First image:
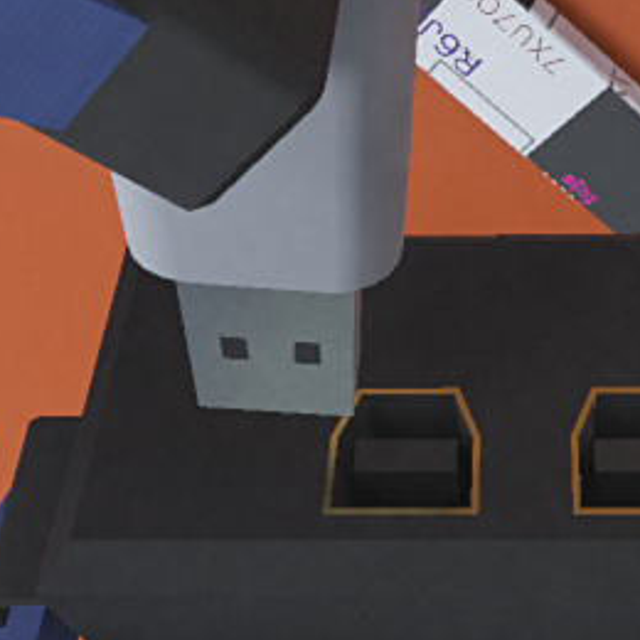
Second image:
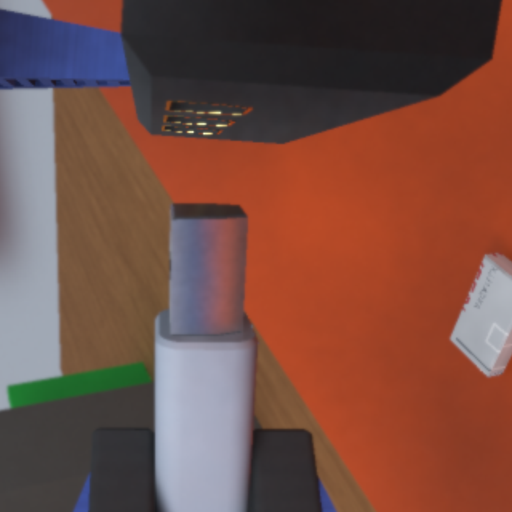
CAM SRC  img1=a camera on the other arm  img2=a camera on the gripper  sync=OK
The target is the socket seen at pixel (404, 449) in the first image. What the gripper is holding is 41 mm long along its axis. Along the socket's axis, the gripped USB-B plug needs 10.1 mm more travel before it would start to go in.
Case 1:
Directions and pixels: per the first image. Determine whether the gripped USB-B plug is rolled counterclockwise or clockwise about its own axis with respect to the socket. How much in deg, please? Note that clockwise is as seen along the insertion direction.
0.0°

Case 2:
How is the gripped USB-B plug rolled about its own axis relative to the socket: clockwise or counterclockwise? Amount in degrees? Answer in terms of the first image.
0.0°

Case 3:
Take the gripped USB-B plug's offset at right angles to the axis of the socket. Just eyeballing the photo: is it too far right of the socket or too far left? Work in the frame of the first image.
It's too far left.

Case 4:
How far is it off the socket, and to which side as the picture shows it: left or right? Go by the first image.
5 mm to the left

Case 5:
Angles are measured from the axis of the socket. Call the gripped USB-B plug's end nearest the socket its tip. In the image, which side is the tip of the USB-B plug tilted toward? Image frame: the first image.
Left

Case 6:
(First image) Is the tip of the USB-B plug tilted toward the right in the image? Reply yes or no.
no

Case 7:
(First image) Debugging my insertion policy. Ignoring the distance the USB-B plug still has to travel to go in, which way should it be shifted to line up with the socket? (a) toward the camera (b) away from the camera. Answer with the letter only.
a

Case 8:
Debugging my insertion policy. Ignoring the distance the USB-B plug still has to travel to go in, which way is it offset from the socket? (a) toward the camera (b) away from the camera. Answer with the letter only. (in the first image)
b
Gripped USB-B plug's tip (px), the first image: [285, 357]
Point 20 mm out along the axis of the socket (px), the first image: [362, 257]
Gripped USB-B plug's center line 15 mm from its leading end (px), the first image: [272, 161]
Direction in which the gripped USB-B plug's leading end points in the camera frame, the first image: [-0.11, 0.64, 0.76]
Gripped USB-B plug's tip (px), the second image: [207, 209]
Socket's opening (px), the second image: [207, 108]
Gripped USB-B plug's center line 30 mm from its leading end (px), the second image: [200, 473]
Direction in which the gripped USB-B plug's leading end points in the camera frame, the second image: [-0.01, -0.94, -0.34]
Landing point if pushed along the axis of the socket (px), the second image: [217, 102]
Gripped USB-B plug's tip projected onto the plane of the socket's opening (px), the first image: [316, 442]
